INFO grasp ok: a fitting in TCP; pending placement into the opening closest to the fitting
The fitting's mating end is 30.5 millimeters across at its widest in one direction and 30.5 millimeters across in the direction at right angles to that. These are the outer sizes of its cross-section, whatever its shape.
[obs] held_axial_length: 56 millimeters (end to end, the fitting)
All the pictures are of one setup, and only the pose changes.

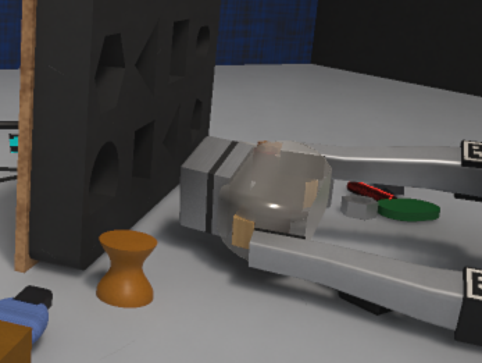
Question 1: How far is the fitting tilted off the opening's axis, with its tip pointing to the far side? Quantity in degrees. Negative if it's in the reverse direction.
5
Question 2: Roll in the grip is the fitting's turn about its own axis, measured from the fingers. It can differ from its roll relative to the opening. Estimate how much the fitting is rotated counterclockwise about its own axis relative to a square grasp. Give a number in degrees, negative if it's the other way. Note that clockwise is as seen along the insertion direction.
-3
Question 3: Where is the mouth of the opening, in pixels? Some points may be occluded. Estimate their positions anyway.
[143, 156]
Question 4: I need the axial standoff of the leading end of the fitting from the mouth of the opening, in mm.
28.1

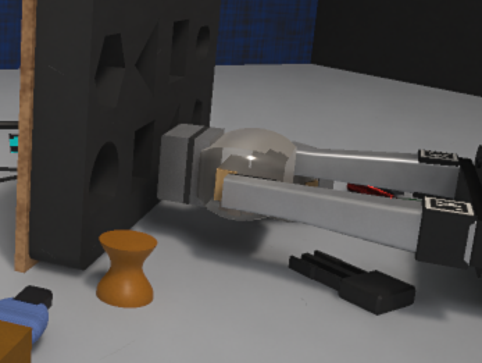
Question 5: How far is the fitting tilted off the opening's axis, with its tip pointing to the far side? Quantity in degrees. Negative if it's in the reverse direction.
0
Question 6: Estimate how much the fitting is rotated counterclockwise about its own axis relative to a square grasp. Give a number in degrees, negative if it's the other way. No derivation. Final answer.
0
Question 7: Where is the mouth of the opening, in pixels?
[143, 156]
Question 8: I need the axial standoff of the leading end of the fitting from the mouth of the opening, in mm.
12.5
